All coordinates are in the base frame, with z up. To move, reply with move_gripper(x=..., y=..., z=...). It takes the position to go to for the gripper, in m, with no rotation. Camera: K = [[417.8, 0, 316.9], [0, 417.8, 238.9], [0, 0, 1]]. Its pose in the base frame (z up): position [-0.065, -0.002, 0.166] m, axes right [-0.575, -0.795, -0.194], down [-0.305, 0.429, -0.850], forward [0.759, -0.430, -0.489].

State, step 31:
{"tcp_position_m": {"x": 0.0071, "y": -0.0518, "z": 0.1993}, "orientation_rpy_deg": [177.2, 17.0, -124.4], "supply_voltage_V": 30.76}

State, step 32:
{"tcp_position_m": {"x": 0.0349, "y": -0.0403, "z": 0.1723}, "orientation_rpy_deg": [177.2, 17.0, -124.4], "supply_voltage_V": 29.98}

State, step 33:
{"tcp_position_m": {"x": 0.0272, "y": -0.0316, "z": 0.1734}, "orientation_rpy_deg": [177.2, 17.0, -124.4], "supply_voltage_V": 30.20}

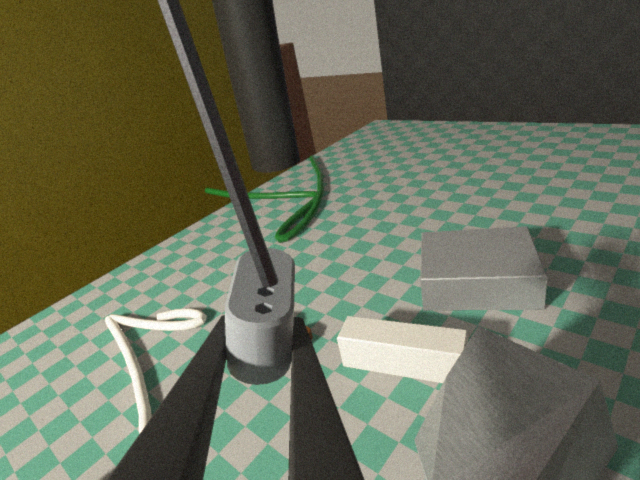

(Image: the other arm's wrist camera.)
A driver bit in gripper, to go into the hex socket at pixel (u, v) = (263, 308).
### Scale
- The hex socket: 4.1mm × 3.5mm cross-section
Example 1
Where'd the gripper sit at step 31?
{"x": 0.0071, "y": -0.0518, "z": 0.1993}
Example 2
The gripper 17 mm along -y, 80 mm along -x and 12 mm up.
move_gripper(x=-0.0528, y=-0.0486, z=0.1854)
